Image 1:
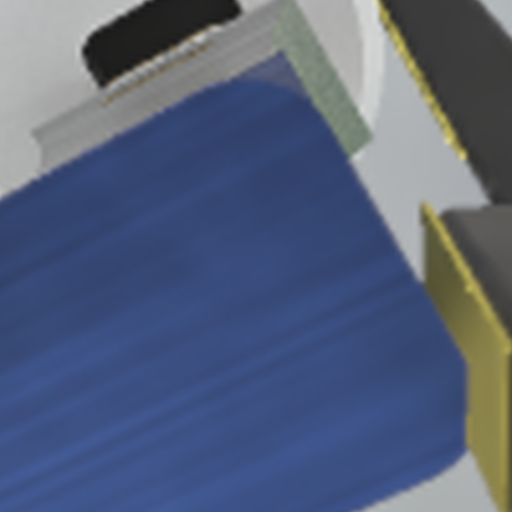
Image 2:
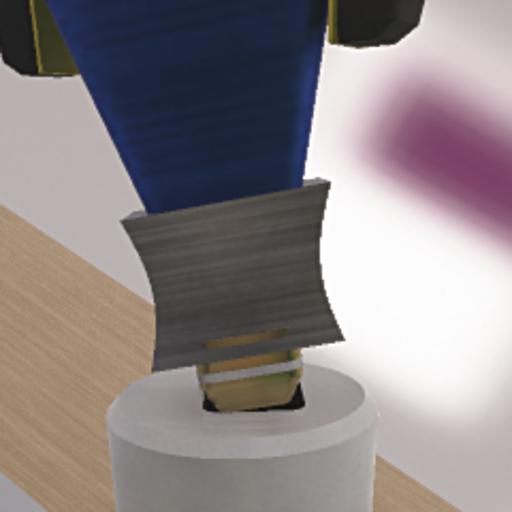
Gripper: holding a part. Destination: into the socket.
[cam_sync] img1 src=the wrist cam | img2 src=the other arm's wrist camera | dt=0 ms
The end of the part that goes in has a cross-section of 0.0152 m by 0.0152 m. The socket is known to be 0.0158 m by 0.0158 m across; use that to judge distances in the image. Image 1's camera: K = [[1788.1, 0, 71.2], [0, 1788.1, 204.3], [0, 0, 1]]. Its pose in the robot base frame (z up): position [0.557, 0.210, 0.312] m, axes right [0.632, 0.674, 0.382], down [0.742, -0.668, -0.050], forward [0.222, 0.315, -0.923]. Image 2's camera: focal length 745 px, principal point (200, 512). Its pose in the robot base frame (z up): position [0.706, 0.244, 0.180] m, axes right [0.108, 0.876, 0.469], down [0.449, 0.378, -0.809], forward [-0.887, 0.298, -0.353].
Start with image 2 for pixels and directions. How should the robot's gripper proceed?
Tilt the part's back end 7° to the right, pivoting on its tip. Shift the part 4.0 mm away from the viewer. Then push it straight in.
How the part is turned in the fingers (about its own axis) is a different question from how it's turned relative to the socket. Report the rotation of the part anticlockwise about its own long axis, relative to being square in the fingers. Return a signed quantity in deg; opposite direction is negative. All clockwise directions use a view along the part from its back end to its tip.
28
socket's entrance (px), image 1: (183, 71)
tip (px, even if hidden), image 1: (205, 108)
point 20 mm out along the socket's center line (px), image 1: (193, 124)
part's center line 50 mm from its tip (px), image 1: (158, 315)
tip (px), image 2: (254, 397)
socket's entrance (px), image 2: (253, 394)
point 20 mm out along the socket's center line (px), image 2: (251, 264)
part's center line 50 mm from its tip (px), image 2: (197, 17)
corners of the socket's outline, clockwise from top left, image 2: (205, 381), (299, 378), (307, 410), (201, 413)
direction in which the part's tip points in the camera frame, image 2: [0.17, 0.89, 0.43]
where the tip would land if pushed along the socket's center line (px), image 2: (254, 403)
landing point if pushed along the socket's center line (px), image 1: (205, 106)
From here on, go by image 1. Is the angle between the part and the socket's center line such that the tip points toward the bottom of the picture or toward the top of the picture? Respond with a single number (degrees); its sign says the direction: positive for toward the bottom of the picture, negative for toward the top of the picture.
-3
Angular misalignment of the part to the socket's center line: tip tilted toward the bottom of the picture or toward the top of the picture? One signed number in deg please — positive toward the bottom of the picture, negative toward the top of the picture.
-3
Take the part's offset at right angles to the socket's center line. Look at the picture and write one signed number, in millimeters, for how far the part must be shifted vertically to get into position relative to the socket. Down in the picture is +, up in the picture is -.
-3.4 mm
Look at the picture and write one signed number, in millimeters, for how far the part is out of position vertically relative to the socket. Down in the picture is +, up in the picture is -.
+3.4 mm
